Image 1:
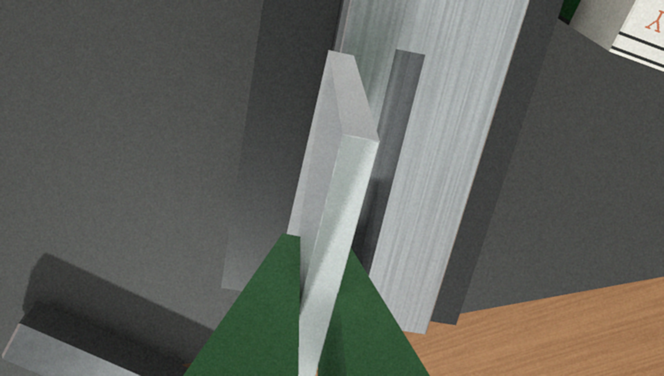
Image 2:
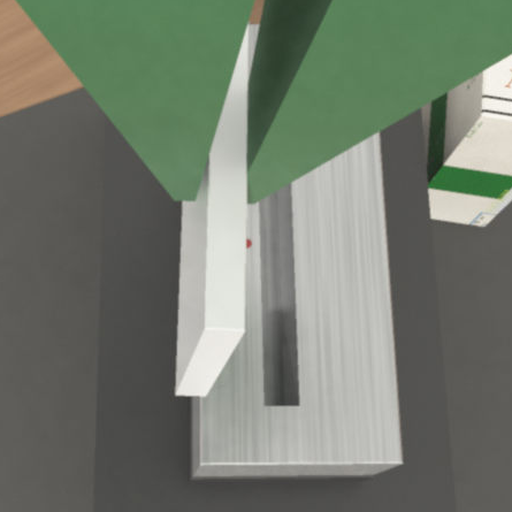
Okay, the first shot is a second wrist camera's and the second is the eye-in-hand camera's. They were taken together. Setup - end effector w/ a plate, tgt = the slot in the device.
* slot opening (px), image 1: [379, 180]
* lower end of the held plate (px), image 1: [309, 186]
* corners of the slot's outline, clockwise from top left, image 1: [395, 48], [425, 54], [365, 291], [339, 287]
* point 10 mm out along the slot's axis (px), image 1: [381, 196]
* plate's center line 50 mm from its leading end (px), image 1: [313, 298]
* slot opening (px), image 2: [276, 244]
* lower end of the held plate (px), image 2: [195, 229]
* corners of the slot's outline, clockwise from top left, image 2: [256, 98], [288, 99], [299, 406], [264, 406]
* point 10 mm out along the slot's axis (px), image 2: [283, 230]
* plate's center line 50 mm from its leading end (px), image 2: [224, 132]
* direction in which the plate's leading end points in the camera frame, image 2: [-0.13, 0.36, 0.92]
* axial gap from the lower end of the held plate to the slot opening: 10.5 mm
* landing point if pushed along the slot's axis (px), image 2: [192, 244]
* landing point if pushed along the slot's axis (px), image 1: [310, 169]

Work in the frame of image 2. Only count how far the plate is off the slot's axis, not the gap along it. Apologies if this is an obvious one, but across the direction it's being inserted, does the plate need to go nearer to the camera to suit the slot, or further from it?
further

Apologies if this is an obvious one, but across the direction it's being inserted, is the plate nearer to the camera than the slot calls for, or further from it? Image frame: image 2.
nearer

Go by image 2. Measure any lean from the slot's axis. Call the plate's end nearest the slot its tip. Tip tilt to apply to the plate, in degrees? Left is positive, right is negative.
-2°

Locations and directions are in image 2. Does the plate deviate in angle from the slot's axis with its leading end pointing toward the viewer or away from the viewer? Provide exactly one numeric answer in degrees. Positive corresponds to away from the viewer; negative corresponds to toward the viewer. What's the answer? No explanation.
-1

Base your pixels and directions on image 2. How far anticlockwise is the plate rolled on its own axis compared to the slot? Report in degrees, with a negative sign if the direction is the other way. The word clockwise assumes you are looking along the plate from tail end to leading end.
-2

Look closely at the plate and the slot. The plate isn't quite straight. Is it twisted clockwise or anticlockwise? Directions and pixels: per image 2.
clockwise

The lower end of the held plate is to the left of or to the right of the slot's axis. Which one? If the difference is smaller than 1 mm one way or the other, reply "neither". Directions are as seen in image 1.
left
